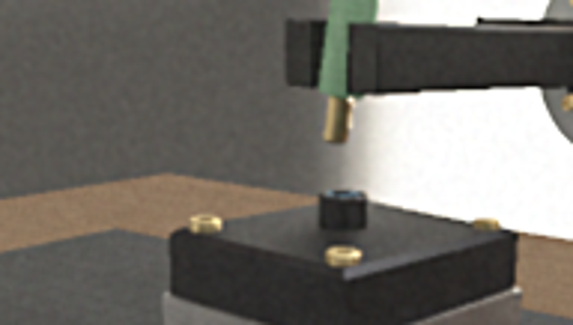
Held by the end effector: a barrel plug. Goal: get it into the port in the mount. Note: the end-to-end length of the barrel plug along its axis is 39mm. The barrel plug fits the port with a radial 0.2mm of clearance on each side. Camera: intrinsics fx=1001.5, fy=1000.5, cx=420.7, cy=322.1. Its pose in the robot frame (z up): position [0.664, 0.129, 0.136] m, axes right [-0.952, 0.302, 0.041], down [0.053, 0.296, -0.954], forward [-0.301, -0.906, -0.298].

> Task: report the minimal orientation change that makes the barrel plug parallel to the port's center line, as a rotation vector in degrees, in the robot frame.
[5, 6, 0]
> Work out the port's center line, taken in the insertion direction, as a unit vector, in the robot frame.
[0.00, 0.00, -1.00]
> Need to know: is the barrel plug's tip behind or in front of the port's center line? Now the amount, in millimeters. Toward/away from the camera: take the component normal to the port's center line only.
Unclear from this view: somewhere between 5.0 mm in front and 11.0 mm behind. A closer look or another angle would help.
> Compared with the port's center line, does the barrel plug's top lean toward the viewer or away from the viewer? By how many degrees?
Unclear from this view: probably between 11° toward and 18° away. I'd look again from closer, or from another side.
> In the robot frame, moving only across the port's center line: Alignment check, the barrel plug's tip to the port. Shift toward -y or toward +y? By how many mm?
Hard to tell from this view: probably between 3.0 mm +y and 13.0 mm +y. A closer look or another angle would help.
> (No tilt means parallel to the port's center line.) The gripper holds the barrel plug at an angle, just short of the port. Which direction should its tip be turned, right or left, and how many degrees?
Right, 7 degrees
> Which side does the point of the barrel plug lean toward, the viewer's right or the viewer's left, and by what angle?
The viewer's left, 7°
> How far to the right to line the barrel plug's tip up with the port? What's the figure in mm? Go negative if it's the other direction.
+2.0
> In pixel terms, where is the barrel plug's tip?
(335, 143)
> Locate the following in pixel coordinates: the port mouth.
(343, 193)
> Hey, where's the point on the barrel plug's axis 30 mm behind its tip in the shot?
(354, 5)
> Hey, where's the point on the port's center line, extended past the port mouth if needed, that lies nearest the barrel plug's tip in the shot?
(344, 146)
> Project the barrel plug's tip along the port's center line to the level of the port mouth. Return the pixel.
(334, 189)
